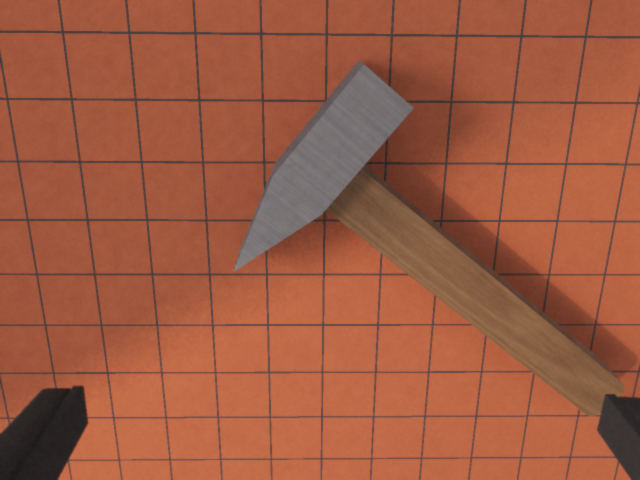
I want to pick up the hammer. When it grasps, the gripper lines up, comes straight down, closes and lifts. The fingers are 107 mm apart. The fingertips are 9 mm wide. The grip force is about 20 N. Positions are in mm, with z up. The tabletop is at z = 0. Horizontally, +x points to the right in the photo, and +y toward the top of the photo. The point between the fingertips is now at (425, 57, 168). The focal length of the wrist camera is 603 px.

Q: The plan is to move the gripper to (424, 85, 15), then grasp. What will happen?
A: It swings in the fingers, since they grip too far from its center of mass.

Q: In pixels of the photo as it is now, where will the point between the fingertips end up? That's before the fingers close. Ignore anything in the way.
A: (324, 135)

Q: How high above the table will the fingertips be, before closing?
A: 15 mm

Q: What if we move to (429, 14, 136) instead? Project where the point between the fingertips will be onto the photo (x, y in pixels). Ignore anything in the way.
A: (350, 465)
